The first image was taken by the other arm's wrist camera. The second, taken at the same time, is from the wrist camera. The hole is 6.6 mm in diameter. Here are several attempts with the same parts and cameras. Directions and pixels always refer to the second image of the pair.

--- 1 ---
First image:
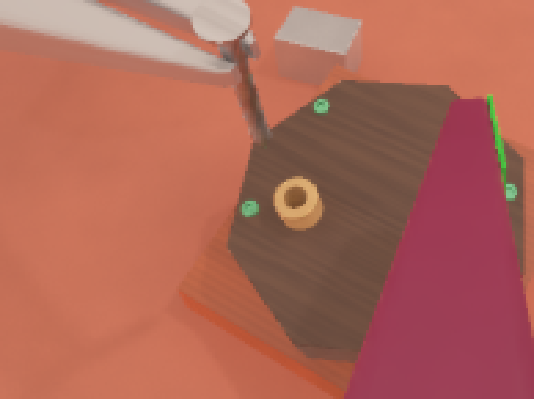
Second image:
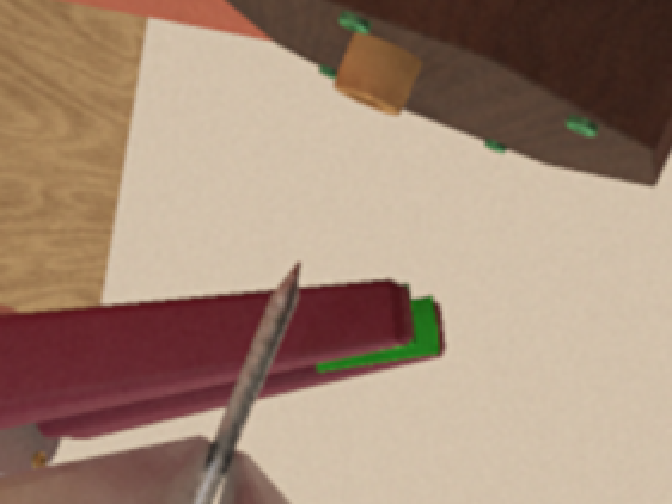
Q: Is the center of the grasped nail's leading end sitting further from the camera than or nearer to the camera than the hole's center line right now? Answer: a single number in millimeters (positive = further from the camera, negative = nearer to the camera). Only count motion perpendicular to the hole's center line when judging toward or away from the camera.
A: -1
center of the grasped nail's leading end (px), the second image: [299, 262]
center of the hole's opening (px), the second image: [365, 101]
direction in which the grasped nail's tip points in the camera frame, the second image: [0.38, -0.89, -0.24]

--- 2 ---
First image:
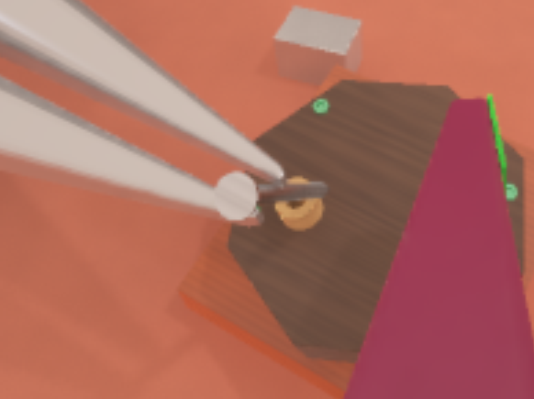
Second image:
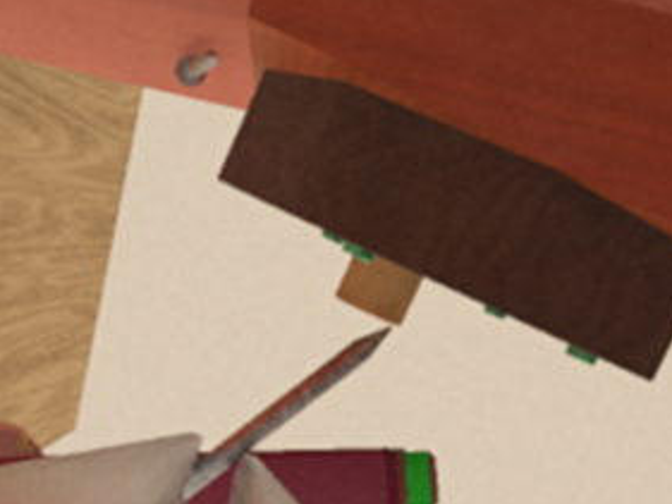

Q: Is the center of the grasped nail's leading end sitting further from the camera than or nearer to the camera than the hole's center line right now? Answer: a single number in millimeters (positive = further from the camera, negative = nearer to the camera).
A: 8
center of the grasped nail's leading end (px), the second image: [391, 327]
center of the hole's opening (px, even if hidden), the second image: [367, 311]
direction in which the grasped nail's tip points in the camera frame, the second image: [0.79, -0.61, -0.06]

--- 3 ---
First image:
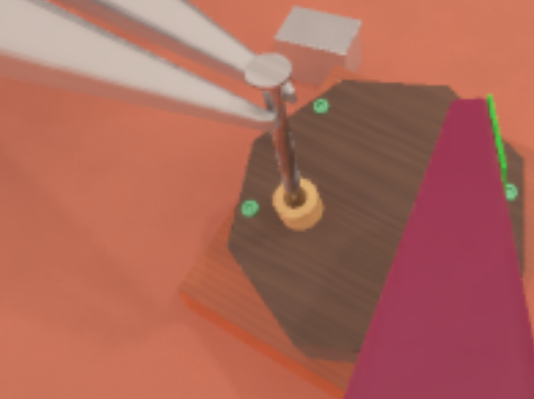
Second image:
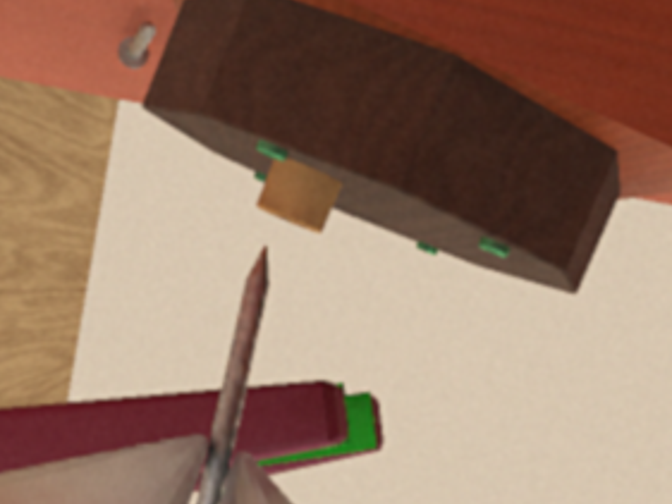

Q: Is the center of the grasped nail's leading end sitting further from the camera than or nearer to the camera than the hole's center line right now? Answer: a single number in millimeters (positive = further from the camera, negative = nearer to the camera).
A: 2
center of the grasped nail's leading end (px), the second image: [265, 245]
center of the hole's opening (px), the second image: [288, 220]
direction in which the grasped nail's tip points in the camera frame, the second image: [0.22, -0.97, -0.09]

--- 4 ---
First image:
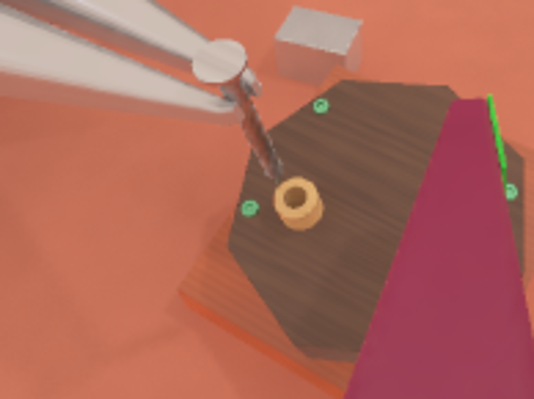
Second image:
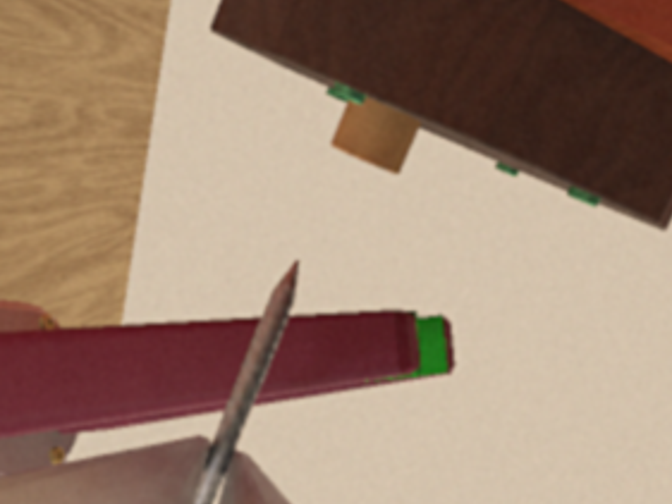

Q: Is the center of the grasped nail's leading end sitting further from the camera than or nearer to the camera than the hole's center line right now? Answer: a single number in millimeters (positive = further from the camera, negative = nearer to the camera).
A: 3
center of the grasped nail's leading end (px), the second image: [297, 260]
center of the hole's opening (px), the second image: [364, 160]
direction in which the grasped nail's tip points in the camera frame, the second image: [0.38, -0.90, -0.22]

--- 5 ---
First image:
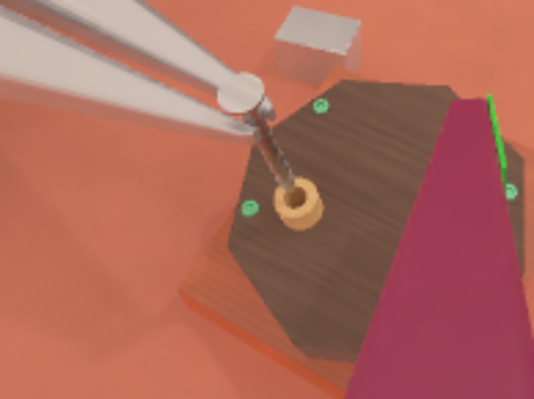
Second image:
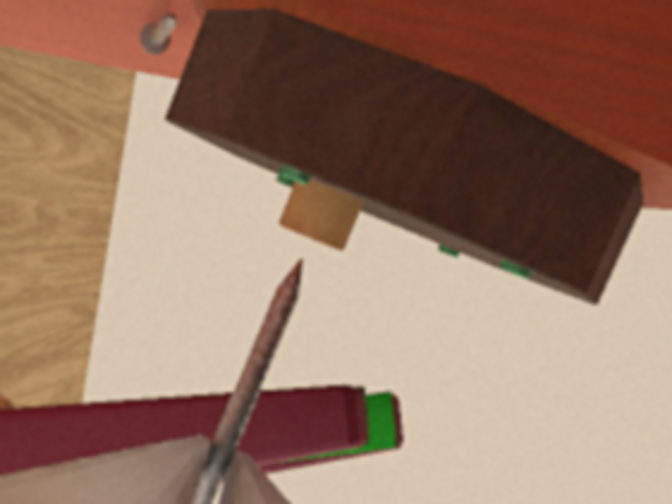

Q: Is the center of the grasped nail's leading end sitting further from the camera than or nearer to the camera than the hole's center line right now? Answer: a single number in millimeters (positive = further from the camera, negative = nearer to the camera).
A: 0
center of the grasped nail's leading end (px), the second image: [302, 258]
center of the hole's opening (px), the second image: [310, 238]
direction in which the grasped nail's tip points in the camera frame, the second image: [0.39, -0.91, -0.12]

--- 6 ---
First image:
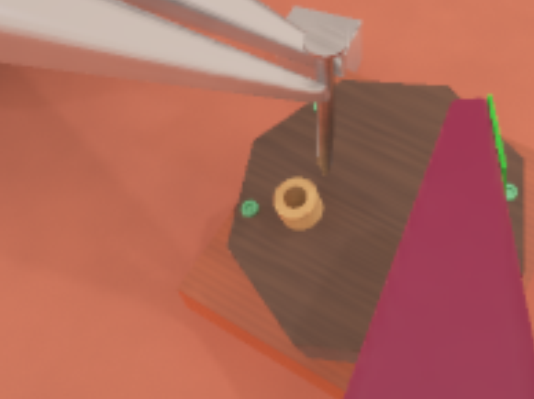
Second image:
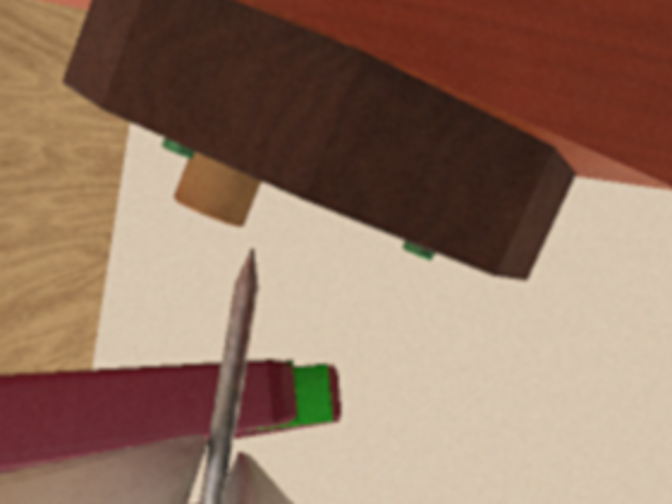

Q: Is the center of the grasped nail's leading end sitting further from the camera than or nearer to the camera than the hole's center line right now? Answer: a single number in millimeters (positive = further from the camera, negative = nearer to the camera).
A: 5
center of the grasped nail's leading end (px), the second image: [252, 248]
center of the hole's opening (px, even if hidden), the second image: [207, 213]
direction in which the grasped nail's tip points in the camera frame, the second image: [0.18, -0.95, -0.25]
